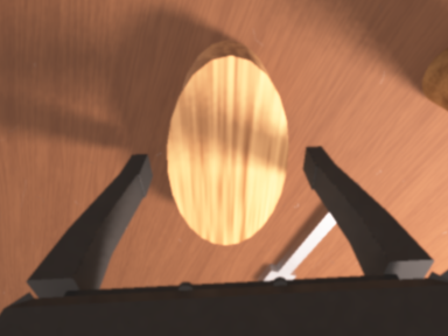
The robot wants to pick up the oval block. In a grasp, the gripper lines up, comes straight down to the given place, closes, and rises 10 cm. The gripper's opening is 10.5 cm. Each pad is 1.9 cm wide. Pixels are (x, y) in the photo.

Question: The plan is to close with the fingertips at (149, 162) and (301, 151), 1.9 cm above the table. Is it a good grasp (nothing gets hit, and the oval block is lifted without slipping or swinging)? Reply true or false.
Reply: true
